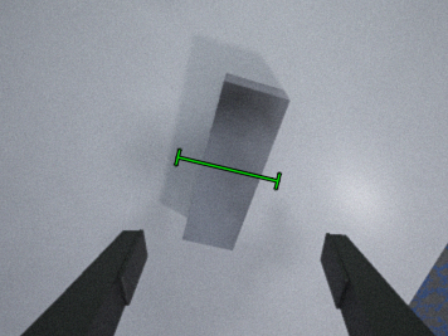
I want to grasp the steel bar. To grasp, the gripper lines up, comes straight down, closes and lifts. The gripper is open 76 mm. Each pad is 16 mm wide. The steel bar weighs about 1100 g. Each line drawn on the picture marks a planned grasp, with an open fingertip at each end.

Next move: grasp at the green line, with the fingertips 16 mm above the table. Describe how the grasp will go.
It's held firmly, and lifts cleanly.
